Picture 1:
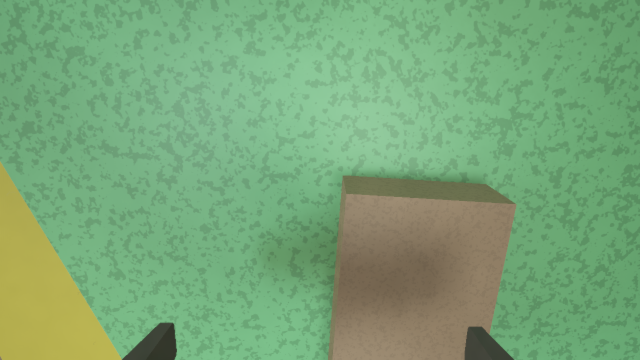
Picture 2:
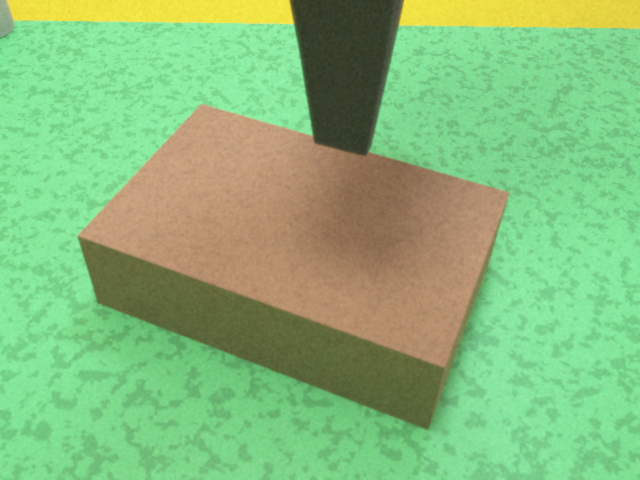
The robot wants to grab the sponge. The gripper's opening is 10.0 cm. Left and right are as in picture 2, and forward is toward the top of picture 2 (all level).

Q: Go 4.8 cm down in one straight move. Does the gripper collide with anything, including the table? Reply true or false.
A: true
